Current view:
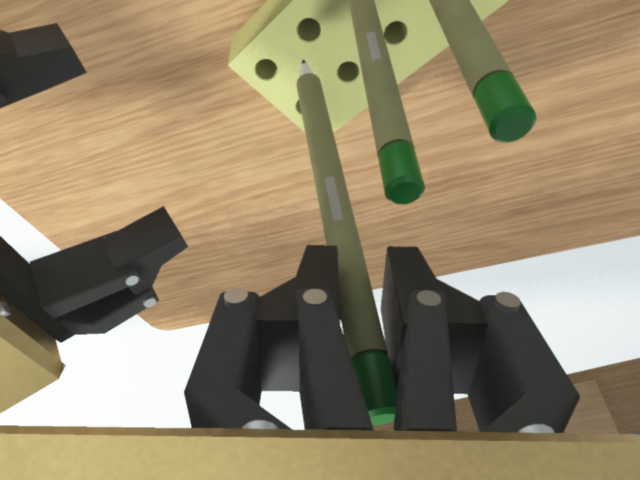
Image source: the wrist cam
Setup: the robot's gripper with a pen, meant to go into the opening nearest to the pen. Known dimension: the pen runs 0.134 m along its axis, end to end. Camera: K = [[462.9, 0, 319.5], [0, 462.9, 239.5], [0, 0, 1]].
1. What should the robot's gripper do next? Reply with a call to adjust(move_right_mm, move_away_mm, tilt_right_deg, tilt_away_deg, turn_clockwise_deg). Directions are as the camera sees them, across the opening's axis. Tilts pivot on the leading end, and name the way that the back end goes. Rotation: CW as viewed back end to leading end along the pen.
adjust(2.8, -2.1, -6, -2, 0)
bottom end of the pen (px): (303, 60)
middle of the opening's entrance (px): (309, 30)
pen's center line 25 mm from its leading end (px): (311, 99)
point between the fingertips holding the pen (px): (359, 279)
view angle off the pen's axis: 31.1°
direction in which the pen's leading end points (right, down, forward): [-0.14, -0.78, 0.61]
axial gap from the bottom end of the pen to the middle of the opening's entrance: 20.0 mm
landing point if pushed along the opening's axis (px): (302, 35)
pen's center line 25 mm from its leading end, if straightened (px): (304, 97)
